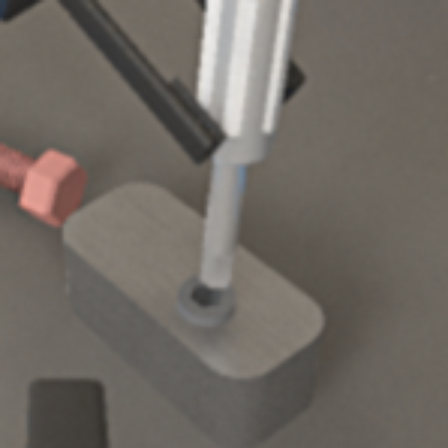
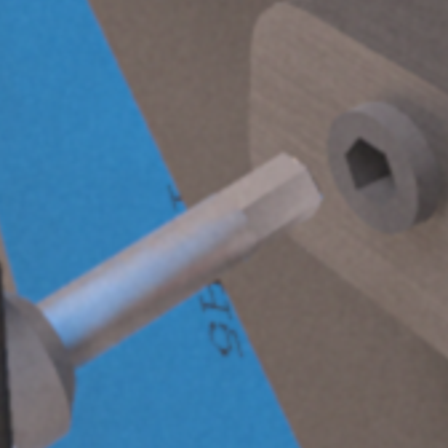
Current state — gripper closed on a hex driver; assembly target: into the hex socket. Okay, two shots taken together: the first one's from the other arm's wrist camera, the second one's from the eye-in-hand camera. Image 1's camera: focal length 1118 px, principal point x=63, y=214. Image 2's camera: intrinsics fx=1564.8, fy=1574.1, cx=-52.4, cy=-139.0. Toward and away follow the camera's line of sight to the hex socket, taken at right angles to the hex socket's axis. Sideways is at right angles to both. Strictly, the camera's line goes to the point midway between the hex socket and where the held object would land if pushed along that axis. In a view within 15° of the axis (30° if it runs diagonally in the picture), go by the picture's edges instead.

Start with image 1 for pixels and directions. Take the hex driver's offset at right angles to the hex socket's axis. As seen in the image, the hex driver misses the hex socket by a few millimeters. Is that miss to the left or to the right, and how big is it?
To the right, 2.0 mm
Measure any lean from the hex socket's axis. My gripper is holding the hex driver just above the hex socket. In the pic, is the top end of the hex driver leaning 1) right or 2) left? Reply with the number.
1
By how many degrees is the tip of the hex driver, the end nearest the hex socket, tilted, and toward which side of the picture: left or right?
4.7° to the left
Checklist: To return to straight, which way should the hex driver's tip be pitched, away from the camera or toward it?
The tip should be pitched 7.1° away from the camera.
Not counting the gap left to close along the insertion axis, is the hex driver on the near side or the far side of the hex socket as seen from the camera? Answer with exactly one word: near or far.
near
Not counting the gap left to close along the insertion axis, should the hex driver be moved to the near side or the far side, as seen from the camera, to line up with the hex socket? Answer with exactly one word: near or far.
far
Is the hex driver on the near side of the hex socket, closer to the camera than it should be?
Yes
